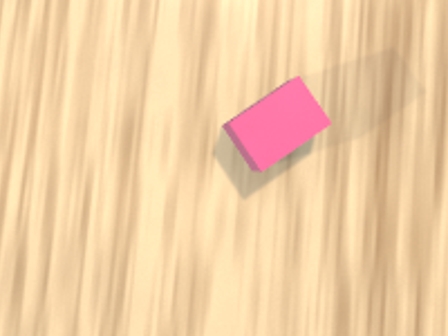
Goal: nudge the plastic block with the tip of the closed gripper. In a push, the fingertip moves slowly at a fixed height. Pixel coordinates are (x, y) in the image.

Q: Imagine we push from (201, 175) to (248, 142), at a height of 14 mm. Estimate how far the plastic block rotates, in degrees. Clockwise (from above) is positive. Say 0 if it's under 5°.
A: 0
